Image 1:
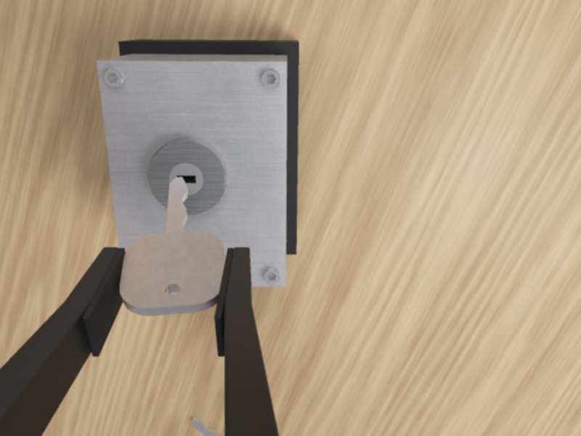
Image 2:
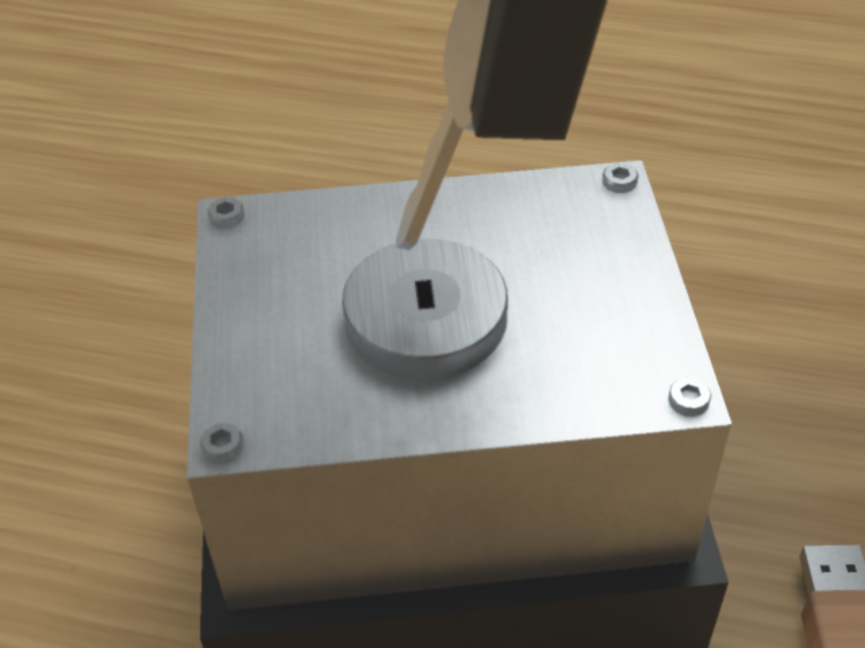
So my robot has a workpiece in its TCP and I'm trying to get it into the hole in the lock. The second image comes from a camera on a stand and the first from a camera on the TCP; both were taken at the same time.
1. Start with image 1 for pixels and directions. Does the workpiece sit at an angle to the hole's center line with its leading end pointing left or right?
Left
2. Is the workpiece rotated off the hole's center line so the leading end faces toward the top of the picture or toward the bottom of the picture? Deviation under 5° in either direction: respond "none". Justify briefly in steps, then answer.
Leading end at (179, 179)
50 mm back along its center line: (173, 295)
If it were straight, that would be at (139, 237)
The difference has a component of 65.4 px toward the bottom of the picture
At about 3.57 px/mm, that's 65.4 / 3.57 = 18.3 mm
Its back end leans asin(18.3 / 50) = 21° that way, so its leading end points toward the top of the picture
Answer: Up
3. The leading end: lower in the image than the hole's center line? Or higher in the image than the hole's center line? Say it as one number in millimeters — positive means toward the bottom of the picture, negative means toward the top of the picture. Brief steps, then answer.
Leading end at (179, 179), hole at (186, 179)
Gap along the axis ≈ 11.9 mm
Pushed straight in, it lands at (186, 170)
Its miss has a component of 8.9 px toward the top of the picture
Scale that way ≈ 2.71 px/mm
Offset = 8.9 / 2.71 = 3.3 mm
Answer: -3.3
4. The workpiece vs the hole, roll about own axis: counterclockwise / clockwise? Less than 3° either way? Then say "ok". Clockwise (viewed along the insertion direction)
ok
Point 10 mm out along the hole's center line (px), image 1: (180, 187)
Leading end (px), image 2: (402, 245)
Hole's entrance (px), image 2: (424, 294)
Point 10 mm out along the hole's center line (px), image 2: (423, 252)
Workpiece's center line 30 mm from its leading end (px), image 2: (465, 87)
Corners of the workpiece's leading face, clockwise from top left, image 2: (395, 241), (408, 243), (409, 250), (396, 247)
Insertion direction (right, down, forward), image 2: [0.03, 0.67, 0.74]
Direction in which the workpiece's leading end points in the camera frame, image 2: [-0.33, 0.74, 0.58]
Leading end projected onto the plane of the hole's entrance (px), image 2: (405, 295)
